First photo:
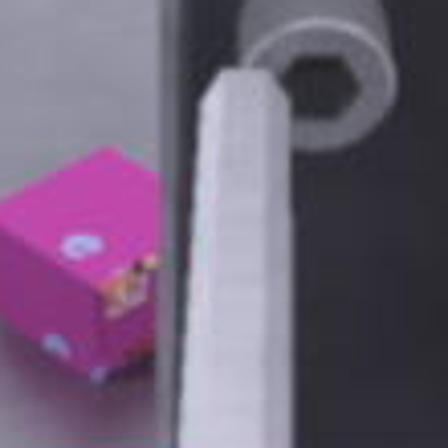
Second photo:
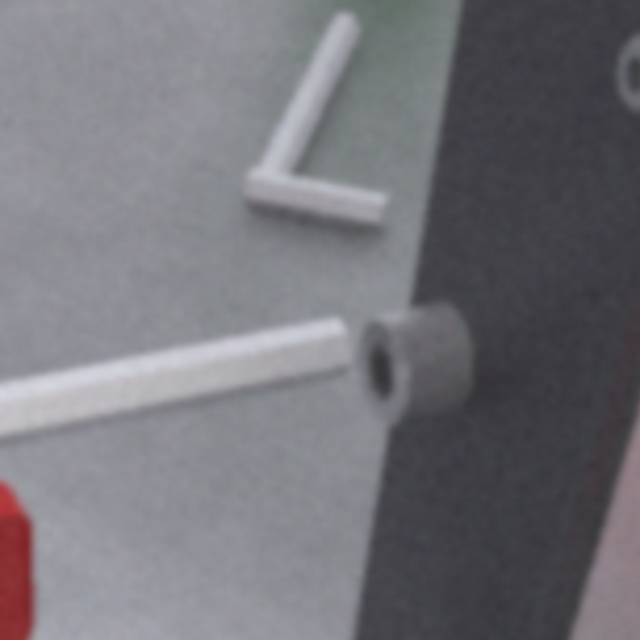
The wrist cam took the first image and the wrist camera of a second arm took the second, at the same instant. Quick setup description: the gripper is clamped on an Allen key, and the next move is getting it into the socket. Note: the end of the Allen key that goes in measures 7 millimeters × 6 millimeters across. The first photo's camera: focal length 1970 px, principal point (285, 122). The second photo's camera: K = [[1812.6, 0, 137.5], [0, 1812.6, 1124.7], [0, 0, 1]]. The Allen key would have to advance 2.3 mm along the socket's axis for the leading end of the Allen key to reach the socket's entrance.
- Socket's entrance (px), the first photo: (317, 88)
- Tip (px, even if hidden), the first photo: (245, 99)
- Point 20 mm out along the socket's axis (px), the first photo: (331, 234)
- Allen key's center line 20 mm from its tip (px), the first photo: (241, 247)
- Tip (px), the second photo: (342, 347)
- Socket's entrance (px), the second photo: (380, 372)
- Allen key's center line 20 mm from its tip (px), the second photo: (194, 377)
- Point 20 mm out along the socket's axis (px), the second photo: (233, 407)
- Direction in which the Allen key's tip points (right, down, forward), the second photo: [0.93, -0.28, 0.23]
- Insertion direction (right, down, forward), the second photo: [0.92, -0.31, 0.24]
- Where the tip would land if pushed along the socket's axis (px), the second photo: (359, 343)
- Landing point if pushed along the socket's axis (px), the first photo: (245, 83)

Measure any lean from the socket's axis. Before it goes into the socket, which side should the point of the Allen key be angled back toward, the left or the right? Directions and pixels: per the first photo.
It should be angled back toward the left.

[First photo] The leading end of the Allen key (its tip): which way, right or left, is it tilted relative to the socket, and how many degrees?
Right, 2°
